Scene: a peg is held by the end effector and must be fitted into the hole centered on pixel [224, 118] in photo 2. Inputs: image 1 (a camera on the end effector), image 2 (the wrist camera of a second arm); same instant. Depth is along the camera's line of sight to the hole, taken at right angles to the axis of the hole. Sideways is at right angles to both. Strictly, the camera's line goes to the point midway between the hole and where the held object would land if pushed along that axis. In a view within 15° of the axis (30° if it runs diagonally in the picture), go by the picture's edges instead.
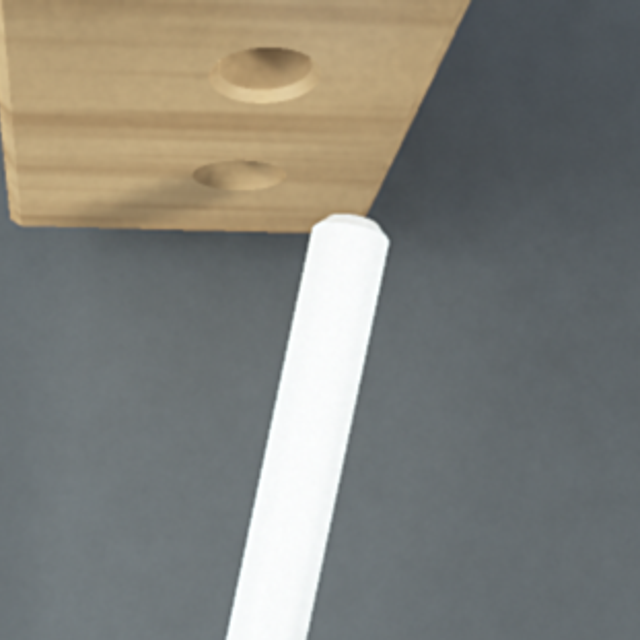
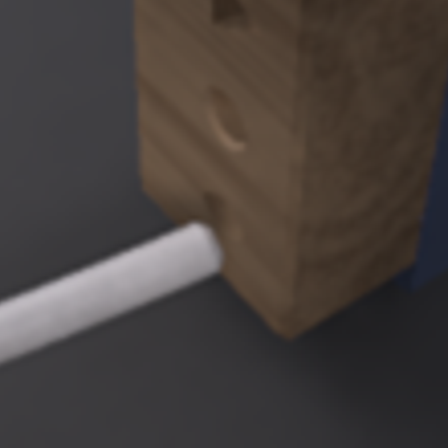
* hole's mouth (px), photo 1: (264, 76)
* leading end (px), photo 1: (353, 222)
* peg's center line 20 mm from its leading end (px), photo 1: (303, 460)
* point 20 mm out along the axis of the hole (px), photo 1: (267, 329)
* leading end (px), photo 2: (215, 243)
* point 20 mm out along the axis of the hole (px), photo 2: (80, 189)
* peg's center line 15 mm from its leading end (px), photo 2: (98, 293)
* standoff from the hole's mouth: 7 mm
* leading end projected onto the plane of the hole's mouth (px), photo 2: (265, 216)
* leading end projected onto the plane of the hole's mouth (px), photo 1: (351, 137)
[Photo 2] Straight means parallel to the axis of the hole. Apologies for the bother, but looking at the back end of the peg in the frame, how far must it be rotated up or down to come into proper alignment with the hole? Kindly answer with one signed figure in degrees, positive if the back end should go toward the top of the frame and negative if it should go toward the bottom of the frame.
-4°
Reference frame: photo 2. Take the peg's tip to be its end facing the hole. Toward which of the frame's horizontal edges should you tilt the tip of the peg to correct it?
Toward the top edge
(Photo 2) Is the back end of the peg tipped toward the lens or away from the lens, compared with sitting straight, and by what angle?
Away from the lens, 13°
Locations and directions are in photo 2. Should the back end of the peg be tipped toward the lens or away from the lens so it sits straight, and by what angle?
Toward the lens, 13°
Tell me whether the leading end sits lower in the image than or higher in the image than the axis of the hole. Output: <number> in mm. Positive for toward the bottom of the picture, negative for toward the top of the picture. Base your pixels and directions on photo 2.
13
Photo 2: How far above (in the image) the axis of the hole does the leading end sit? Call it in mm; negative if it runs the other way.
-13
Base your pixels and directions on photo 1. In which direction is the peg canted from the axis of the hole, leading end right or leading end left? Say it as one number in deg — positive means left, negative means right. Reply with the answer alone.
-13
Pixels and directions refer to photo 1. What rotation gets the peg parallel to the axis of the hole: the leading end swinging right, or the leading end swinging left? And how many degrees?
13° left
